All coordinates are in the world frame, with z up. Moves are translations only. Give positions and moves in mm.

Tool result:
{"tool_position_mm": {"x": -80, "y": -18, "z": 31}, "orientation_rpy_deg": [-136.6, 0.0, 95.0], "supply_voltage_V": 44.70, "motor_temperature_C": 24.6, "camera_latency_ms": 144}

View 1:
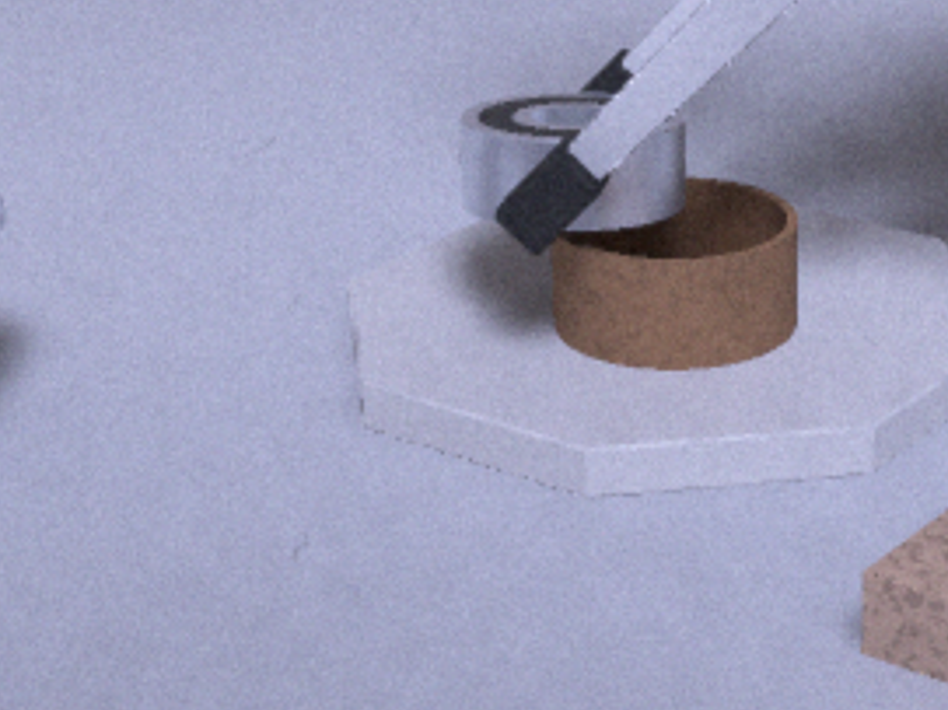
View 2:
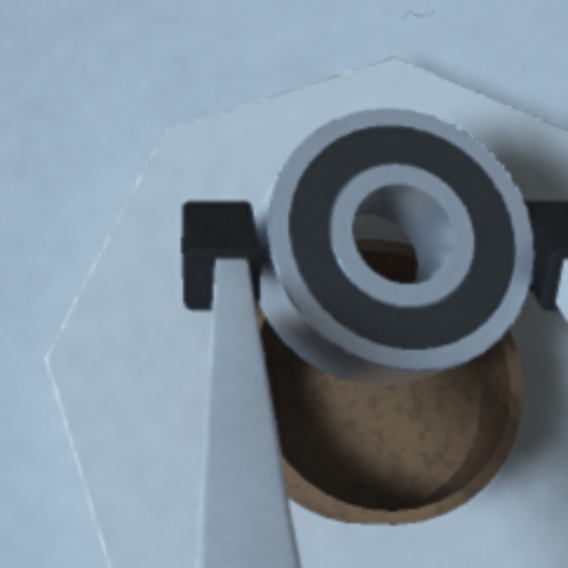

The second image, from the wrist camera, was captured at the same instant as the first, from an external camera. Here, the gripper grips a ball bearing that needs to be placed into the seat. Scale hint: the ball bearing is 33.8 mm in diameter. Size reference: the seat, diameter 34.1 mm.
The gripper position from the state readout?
{"x": -80, "y": -18, "z": 31}
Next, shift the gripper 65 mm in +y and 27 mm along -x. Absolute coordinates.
{"x": -107, "y": 47, "z": 31}
